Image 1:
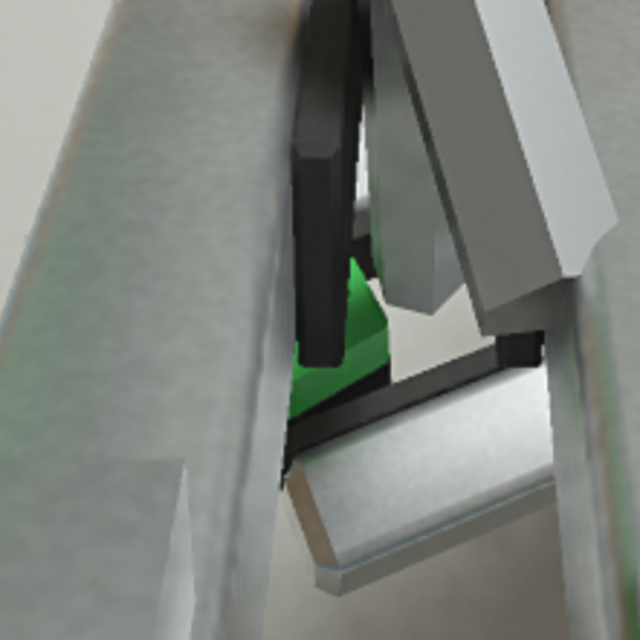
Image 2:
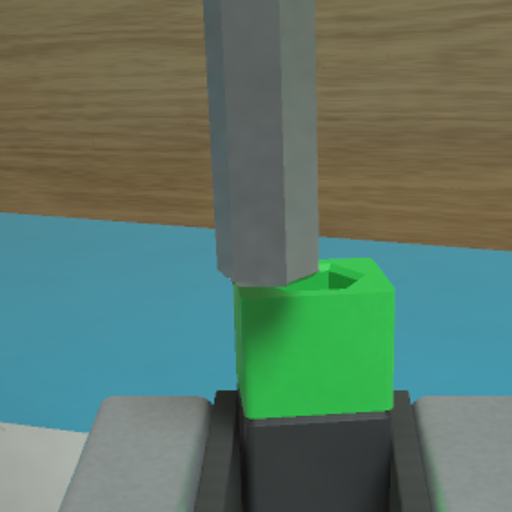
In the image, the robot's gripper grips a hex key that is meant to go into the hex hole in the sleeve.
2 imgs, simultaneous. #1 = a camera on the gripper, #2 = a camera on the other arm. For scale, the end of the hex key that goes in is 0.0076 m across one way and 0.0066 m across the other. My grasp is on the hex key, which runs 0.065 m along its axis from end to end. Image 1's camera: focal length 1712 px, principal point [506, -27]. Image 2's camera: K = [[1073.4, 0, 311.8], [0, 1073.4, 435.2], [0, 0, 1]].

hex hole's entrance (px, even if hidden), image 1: [293, 294]
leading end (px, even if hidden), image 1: [419, 272]
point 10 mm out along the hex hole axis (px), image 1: [284, 254]
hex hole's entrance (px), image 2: [310, 276]
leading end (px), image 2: [268, 276]
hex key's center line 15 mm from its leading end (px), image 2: [260, 62]
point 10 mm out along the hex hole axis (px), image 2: [308, 154]
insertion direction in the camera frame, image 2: [0.01, 0.92, 0.40]
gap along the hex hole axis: 2.7 mm
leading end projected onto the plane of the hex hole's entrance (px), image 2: [269, 311]
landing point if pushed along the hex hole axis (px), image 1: [419, 282]
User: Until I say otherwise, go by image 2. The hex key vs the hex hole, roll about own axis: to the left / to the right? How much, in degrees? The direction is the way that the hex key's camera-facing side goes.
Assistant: left, 15°
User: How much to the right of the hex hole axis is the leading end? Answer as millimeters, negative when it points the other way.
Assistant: -3.3
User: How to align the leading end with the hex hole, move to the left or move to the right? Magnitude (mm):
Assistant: right, 3.3 mm
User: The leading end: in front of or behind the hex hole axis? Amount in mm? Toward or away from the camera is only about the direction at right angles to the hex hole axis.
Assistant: in front, 9.6 mm
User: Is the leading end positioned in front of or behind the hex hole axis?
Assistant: in front
